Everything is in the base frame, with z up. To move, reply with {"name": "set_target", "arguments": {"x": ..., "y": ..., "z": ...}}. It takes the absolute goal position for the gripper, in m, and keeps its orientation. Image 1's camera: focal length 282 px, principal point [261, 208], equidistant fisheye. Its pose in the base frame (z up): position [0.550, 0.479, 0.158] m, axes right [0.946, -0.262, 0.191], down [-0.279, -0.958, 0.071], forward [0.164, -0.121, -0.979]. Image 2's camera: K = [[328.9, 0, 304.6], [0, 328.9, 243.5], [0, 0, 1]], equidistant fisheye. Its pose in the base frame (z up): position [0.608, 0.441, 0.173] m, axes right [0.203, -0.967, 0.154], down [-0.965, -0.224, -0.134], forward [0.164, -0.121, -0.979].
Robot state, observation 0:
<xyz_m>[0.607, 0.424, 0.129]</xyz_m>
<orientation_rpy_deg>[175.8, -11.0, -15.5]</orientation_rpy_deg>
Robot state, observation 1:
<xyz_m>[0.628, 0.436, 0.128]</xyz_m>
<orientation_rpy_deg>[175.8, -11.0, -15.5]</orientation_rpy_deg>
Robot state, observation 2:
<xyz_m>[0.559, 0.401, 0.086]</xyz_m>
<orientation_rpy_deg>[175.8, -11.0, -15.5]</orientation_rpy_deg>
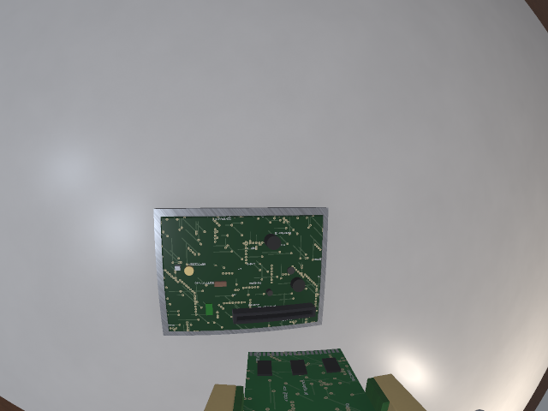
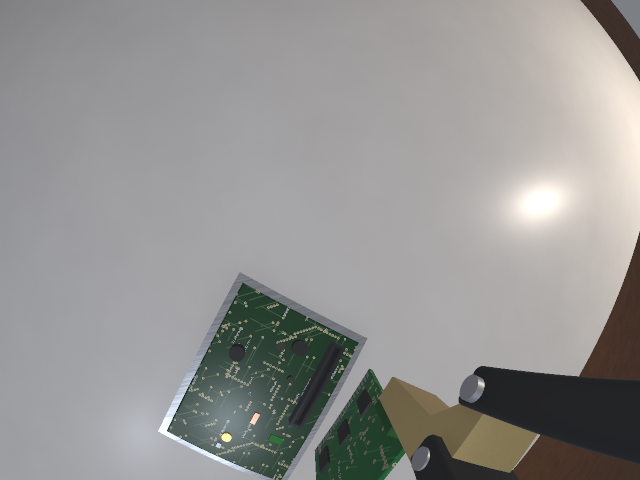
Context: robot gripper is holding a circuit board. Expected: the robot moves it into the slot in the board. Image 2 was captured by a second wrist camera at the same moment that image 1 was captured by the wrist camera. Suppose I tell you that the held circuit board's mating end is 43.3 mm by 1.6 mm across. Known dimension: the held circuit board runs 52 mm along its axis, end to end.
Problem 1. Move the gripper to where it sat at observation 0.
{"name": "set_target", "arguments": {"x": 0.607, "y": 0.424, "z": 0.129}}
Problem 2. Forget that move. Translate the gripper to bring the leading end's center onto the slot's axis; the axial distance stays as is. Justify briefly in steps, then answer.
Now at [0.559, 0.401, 0.086]
Move by [0.000, 0.004, 0.000]
x: 0.559 + 0.000 = 0.559
y: 0.401 + 0.004 = 0.405
z: 0.086 + 0.000 = 0.086
Answer: {"name": "set_target", "arguments": {"x": 0.559, "y": 0.405, "z": 0.086}}
